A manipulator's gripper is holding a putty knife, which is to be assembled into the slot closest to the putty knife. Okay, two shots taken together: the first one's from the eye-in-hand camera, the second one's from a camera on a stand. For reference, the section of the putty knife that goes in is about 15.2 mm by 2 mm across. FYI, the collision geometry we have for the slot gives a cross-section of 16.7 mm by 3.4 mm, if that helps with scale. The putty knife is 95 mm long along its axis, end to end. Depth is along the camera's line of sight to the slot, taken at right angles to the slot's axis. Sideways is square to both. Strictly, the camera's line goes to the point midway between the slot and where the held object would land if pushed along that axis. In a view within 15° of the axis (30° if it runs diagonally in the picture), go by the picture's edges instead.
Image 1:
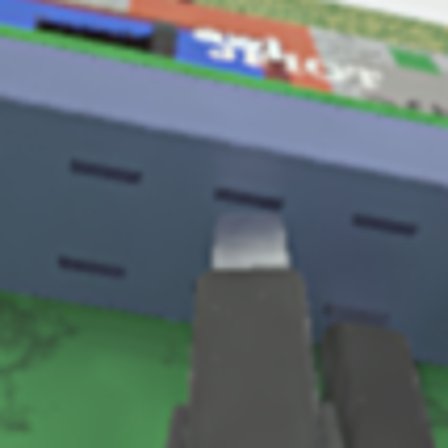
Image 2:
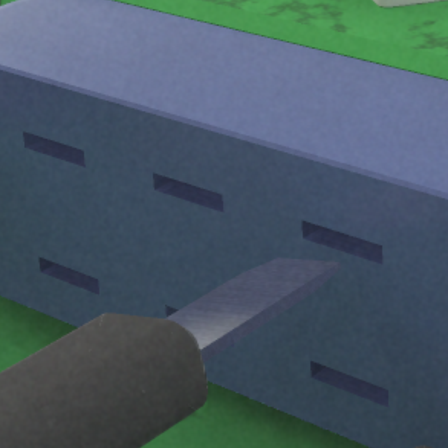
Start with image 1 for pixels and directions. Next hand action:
Roll the putty knife 13 deg clockwise, as seen from its rear end. Then slide it straight in.
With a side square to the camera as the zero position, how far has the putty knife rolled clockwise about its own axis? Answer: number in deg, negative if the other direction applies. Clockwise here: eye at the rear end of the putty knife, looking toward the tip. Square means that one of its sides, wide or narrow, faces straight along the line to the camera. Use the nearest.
0
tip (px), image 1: (249, 215)
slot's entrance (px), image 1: (248, 199)
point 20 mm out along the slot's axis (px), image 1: (249, 239)
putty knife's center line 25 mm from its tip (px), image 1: (250, 270)
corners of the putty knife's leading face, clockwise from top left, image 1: (220, 214), (277, 213), (277, 217), (220, 218)
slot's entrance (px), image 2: (341, 242)
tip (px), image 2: (309, 262)
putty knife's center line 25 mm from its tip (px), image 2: (199, 330)
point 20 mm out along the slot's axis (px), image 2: (259, 292)
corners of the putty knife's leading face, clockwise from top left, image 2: (277, 257), (339, 262), (341, 267), (279, 263)
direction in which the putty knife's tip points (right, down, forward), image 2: [0.60, -0.30, 0.74]
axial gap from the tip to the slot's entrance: 0.84 cm
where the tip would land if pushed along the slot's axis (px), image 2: (342, 242)
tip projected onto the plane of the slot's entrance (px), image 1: (248, 199)
